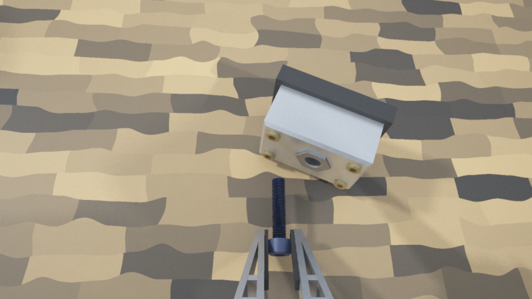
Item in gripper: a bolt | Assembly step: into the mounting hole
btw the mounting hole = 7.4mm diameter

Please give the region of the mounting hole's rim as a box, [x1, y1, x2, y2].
[304, 158, 320, 167]
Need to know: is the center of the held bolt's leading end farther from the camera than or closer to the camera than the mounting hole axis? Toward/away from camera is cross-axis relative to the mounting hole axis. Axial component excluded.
farther
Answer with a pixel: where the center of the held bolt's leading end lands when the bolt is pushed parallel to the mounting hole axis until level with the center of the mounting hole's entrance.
(286, 160)
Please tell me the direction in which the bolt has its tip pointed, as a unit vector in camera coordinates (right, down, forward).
[0.00, -0.90, 0.44]
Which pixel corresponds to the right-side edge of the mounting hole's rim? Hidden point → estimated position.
(320, 165)
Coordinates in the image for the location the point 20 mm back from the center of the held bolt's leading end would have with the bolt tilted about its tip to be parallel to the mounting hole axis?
(261, 220)
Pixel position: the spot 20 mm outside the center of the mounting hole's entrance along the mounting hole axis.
(296, 203)
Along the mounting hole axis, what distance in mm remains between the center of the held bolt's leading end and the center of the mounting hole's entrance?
10 mm
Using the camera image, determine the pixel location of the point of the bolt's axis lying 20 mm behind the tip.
(279, 223)
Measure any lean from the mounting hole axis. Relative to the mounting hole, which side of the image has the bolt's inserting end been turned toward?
Left
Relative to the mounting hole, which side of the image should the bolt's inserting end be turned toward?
Right
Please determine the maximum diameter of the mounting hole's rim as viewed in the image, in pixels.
17
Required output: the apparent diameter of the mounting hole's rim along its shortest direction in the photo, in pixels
7
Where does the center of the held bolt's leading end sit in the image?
(278, 179)
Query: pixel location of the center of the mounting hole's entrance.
(312, 162)
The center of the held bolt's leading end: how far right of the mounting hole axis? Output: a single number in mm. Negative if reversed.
-11
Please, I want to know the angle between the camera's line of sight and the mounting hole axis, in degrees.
63.7
